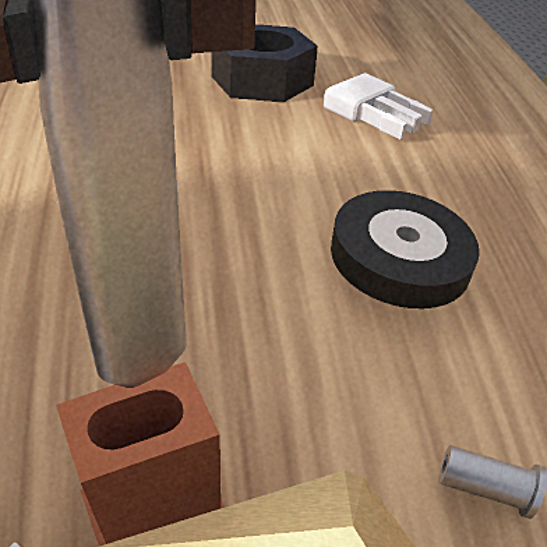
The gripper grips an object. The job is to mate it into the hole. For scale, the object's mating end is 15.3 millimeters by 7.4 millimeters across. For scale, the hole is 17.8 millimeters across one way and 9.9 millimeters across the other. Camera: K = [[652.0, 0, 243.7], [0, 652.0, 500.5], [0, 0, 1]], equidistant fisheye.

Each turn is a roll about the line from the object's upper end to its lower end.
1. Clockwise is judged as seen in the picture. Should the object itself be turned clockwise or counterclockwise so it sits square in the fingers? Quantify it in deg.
Clockwise, 22.9 deg
